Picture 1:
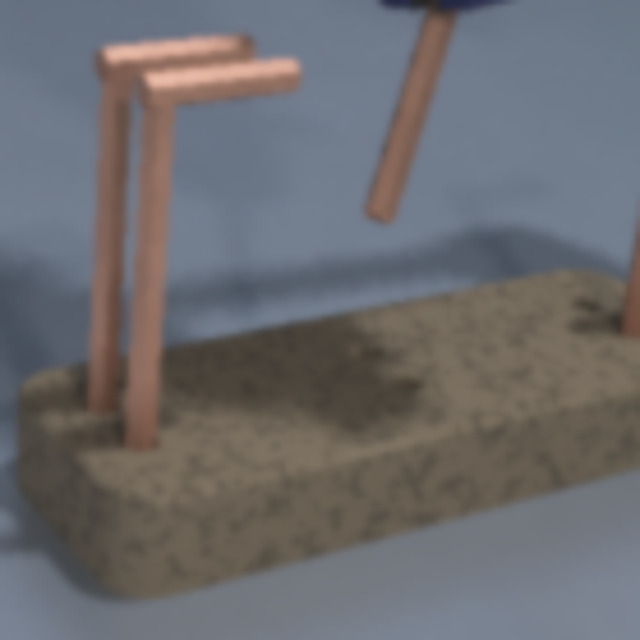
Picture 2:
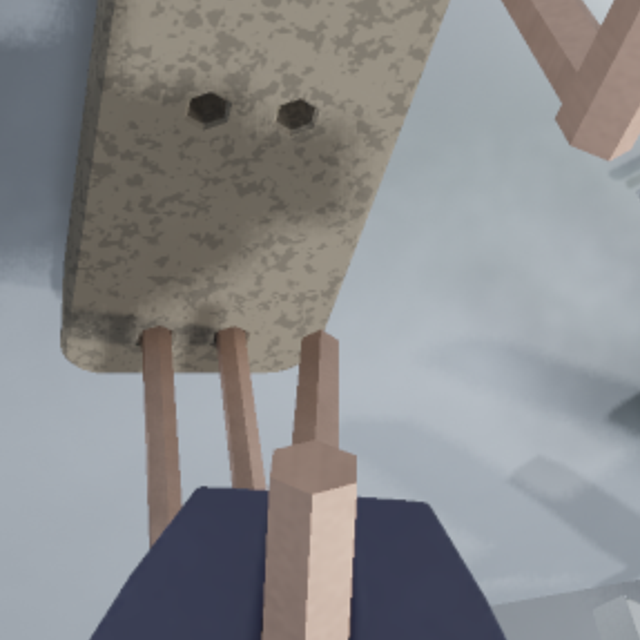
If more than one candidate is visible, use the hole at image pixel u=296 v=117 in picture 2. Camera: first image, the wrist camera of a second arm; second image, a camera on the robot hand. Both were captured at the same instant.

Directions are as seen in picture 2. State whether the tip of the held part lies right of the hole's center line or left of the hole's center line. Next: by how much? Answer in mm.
4.2 mm left
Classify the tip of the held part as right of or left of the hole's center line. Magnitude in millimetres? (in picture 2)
4.2 mm left
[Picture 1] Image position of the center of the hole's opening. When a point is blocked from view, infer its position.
(407, 382)
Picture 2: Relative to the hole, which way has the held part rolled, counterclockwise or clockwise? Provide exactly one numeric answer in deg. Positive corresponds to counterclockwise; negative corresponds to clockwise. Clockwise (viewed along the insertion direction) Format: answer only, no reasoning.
+9
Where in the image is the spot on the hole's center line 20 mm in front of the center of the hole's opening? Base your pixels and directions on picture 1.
(419, 288)
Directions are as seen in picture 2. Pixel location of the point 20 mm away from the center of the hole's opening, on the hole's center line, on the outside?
(317, 206)
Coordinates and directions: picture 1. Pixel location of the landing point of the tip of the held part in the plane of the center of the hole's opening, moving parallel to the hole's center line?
(357, 393)
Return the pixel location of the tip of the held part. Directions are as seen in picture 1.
(377, 219)
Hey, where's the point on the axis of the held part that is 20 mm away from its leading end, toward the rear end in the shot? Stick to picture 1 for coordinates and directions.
(409, 116)
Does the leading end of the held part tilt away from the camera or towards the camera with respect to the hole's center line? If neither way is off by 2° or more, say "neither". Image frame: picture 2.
away
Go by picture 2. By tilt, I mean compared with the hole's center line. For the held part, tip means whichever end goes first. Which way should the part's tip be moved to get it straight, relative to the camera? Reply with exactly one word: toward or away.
toward
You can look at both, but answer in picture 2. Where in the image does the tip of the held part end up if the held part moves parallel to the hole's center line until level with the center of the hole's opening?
(282, 169)
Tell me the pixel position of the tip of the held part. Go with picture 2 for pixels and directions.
(320, 348)
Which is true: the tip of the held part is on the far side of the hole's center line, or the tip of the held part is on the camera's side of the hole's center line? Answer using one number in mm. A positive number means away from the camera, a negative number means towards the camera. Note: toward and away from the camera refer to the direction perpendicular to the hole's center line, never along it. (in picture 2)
+11.0
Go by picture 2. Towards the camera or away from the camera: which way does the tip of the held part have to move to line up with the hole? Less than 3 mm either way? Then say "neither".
towards
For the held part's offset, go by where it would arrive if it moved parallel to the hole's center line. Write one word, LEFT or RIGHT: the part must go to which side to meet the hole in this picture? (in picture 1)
RIGHT
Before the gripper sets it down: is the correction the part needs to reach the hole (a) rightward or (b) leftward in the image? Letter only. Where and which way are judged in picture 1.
a
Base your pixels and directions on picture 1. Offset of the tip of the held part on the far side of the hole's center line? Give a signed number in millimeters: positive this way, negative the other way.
-7.4
